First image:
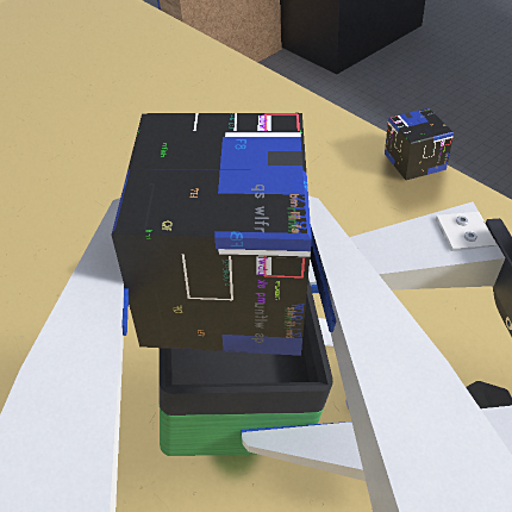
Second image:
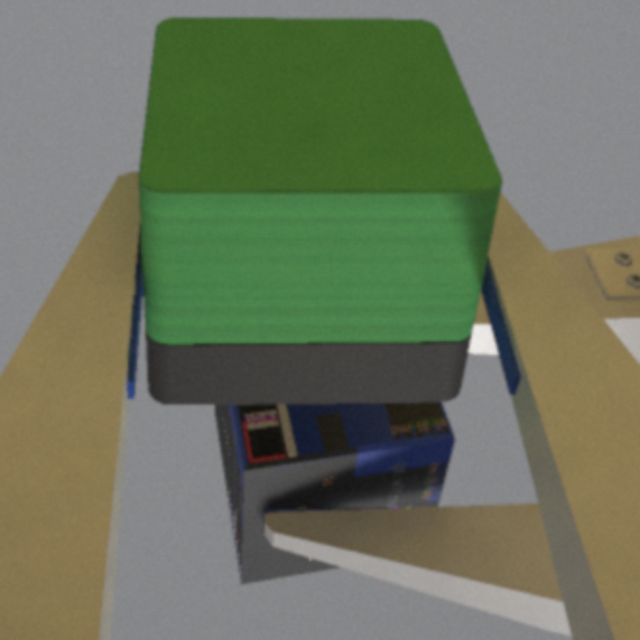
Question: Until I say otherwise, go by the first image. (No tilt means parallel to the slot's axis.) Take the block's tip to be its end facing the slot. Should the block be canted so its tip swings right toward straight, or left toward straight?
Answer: Left
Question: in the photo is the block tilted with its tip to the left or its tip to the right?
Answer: right
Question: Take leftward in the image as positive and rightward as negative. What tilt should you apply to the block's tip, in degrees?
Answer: 6°
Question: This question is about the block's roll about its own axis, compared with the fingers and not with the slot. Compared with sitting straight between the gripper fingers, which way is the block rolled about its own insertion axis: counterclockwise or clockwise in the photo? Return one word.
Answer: clockwise
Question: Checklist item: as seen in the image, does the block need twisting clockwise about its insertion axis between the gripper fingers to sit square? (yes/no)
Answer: No
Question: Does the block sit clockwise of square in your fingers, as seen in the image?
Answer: Yes
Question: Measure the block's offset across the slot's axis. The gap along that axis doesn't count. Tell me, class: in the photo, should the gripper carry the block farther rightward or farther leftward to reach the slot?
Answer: It should carry it farther rightward.
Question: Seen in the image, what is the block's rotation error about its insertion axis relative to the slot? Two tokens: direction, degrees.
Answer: clockwise 8
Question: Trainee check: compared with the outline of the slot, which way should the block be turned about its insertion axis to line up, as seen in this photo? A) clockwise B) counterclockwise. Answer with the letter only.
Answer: B
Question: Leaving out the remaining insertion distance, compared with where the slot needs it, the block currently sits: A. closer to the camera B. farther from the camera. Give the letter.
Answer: A
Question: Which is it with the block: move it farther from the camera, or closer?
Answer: Move it farther from the camera, 9.4 mm.
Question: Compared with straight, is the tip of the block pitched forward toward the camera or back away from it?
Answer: The tip is pitched back away from the camera.
